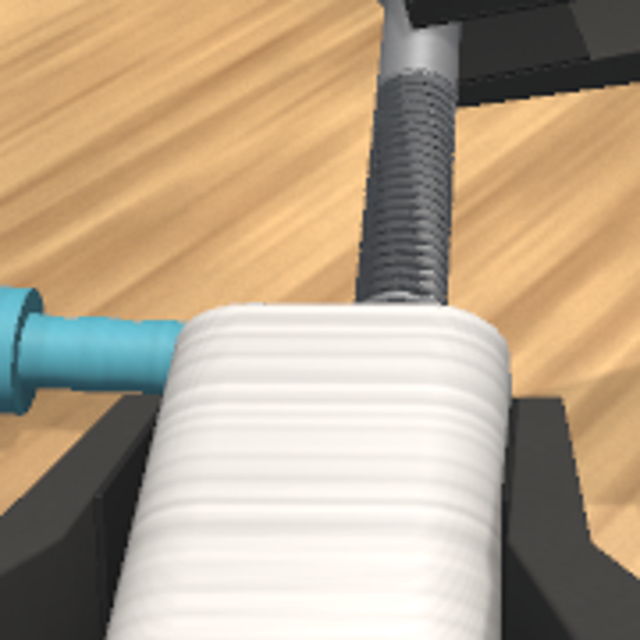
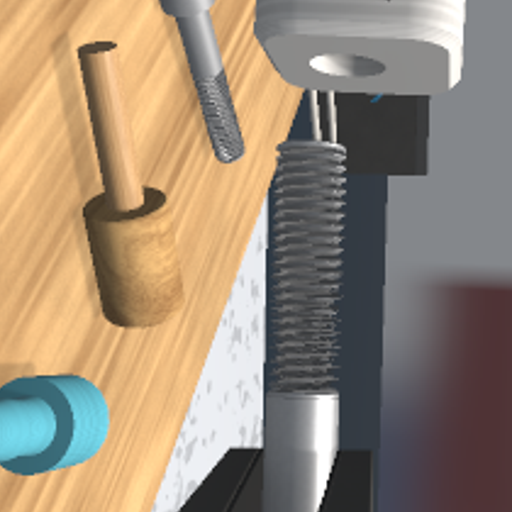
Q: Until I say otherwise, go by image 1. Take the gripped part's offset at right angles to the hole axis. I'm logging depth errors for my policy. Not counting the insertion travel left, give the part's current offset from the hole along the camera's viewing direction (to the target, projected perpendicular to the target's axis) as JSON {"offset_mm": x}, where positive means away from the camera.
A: {"offset_mm": 3}
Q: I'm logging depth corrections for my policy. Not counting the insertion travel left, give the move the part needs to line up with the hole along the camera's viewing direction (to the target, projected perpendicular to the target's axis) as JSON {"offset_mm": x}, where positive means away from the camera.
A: {"offset_mm": -3}
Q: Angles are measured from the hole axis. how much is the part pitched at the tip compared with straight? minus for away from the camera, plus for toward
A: -2°
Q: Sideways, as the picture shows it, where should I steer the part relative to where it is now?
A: Further left
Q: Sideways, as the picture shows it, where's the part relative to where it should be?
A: Too far right
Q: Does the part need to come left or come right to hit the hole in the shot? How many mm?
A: Left, 3 mm
